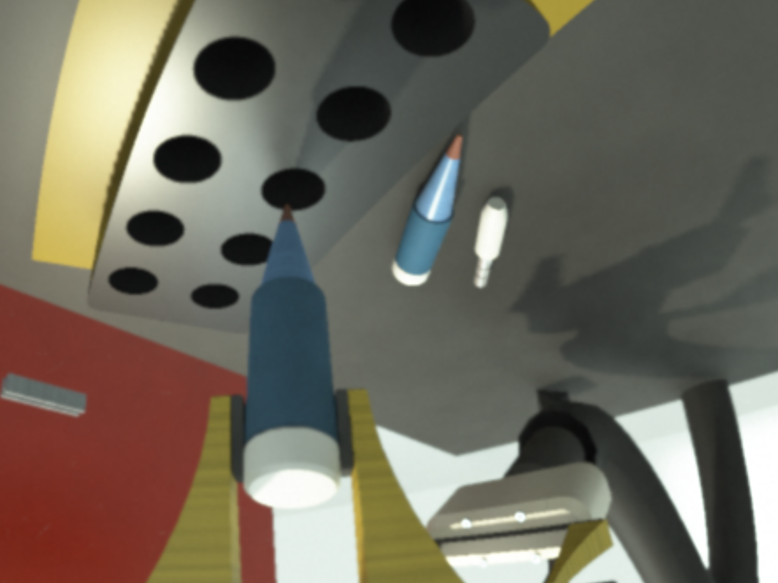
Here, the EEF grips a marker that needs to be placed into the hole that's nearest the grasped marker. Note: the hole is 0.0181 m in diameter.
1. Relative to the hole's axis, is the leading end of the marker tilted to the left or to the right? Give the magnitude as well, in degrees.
1° right
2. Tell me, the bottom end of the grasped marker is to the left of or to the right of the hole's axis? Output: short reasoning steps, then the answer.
Leading end at [287, 207], hole at [293, 190]
Gap along the axis ≈ 0.6 mm
Pushed straight in, it lands at [286, 206]
Its miss has a component of 7.2 px to the left
Scale that way ≈ 3.57 px/mm
Offset = 7.2 / 3.57 = 2.0 mm
Answer: Left
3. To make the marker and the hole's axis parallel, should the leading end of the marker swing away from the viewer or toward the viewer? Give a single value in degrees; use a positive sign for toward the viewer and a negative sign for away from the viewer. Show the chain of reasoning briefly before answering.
If it were straight, the marker would be seen about 49° from end-on
It's seen about 34° from end-on
Its back end leans 49 - 34 = 15° toward the viewer, so its leading end points away from the viewer
Answer: 15
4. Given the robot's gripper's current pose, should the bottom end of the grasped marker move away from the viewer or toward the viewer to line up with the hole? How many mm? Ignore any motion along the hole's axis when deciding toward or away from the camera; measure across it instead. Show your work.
Leading end at [287, 207], hole at [293, 190]
Gap along the axis ≈ 0.6 mm
Pushed straight in, it lands at [286, 206]
Its miss has a component of 15.1 px away from the viewer
Scale that way ≈ 2.33 px/mm
Offset = 15.1 / 2.33 = 6.5 mm
Answer: 6.5 mm toward
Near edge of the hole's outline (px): [292, 167]
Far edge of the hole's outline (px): [294, 211]
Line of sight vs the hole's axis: 47°
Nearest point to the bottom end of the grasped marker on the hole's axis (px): [293, 191]
